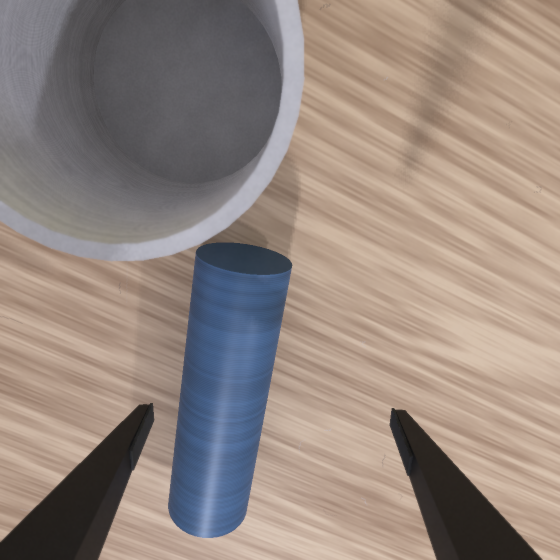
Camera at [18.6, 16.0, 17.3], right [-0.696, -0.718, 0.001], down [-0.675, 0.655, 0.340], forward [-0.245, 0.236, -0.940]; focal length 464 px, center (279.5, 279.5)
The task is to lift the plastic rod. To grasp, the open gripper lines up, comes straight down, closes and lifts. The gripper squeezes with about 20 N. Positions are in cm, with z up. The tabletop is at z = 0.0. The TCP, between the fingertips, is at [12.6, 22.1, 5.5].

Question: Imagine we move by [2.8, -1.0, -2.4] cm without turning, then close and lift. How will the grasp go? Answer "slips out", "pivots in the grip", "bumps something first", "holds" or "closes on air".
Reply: slips out

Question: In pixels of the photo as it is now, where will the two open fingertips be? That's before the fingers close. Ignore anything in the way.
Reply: [126, 296] and [342, 301]

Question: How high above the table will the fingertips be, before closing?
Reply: 3.1 cm
